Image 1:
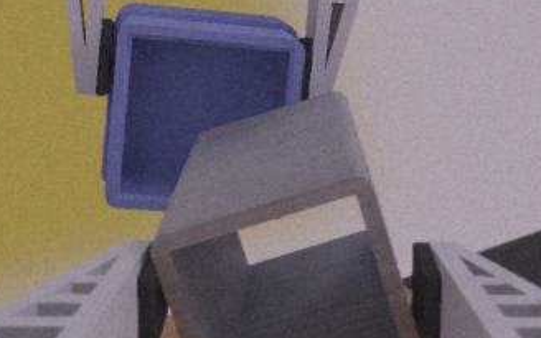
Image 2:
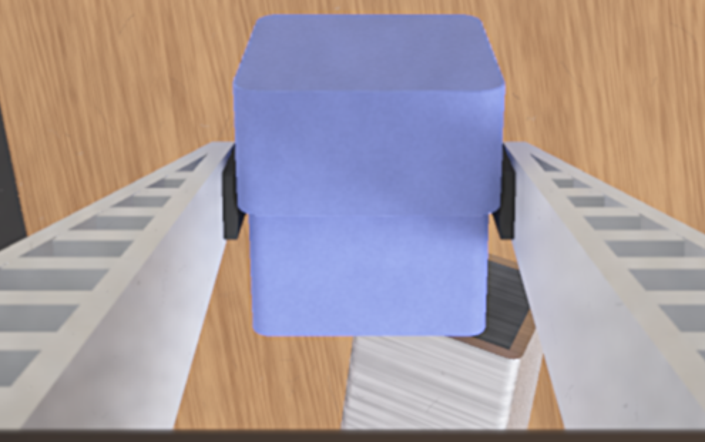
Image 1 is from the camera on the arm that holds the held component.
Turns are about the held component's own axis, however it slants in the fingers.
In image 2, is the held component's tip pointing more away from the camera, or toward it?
Toward
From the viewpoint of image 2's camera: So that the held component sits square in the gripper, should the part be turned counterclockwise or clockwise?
Counterclockwise
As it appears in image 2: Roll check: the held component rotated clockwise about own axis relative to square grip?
Yes
